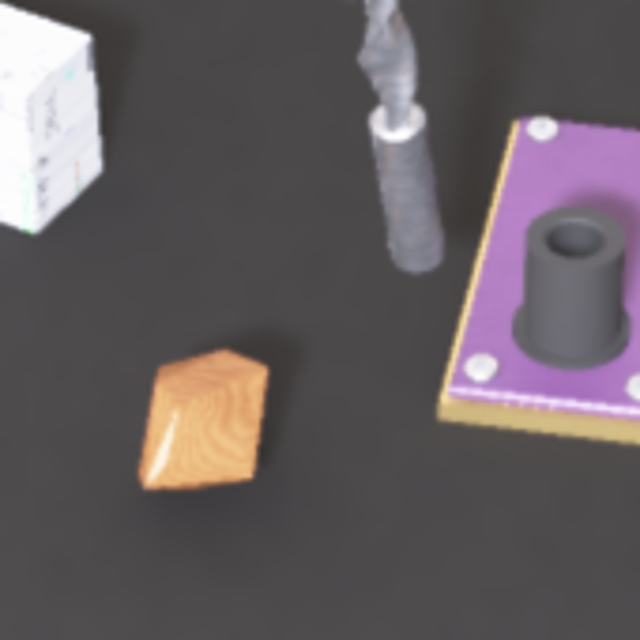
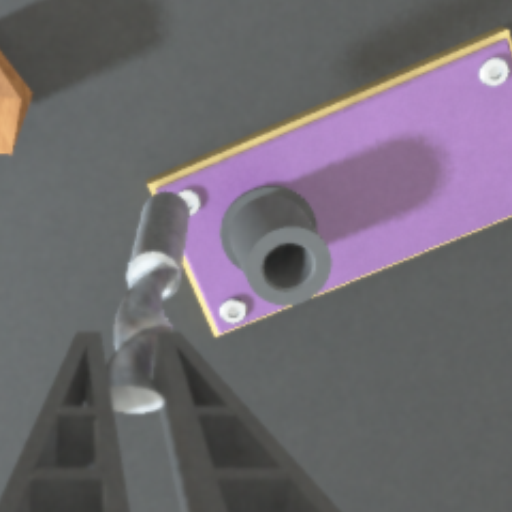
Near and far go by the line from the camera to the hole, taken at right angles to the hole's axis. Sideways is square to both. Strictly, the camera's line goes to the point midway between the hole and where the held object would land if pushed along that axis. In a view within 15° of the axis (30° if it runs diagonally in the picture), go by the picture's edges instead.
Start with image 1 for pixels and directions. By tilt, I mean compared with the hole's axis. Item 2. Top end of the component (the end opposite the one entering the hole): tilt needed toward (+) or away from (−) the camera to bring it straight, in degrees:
-9°
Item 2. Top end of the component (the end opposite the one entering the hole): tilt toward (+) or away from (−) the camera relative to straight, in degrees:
9°
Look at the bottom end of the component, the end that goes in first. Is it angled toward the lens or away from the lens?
away
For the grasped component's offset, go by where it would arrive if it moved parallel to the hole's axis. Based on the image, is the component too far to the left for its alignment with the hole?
Yes
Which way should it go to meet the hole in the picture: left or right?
Right
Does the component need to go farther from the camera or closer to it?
Farther from the camera, by 15.5 mm.
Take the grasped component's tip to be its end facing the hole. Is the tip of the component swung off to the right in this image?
Yes.
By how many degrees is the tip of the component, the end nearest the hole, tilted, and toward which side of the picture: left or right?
6° to the right
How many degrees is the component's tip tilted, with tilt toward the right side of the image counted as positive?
6°
